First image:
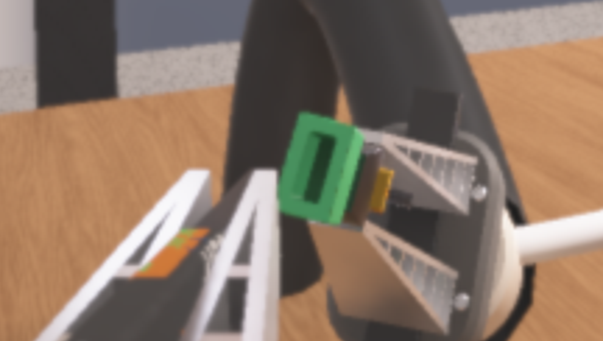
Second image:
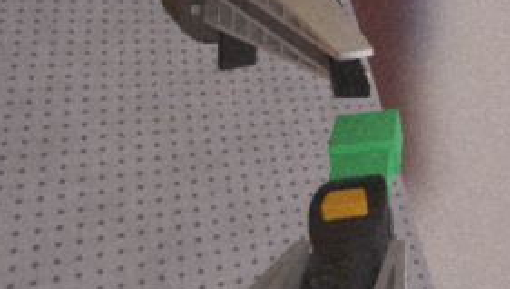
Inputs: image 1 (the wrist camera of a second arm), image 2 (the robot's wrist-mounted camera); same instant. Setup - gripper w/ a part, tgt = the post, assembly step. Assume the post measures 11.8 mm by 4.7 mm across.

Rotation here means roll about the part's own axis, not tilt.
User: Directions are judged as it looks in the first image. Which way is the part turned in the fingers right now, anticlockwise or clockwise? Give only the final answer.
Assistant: clockwise

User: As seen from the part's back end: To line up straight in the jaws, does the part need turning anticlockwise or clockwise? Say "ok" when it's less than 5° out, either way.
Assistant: ok

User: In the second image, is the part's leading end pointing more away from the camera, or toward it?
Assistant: away

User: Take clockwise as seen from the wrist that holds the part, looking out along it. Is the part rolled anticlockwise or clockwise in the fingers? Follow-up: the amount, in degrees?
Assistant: 4° anticlockwise

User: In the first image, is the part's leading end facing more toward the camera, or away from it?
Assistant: toward

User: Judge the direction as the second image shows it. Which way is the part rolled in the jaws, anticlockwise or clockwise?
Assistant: anticlockwise
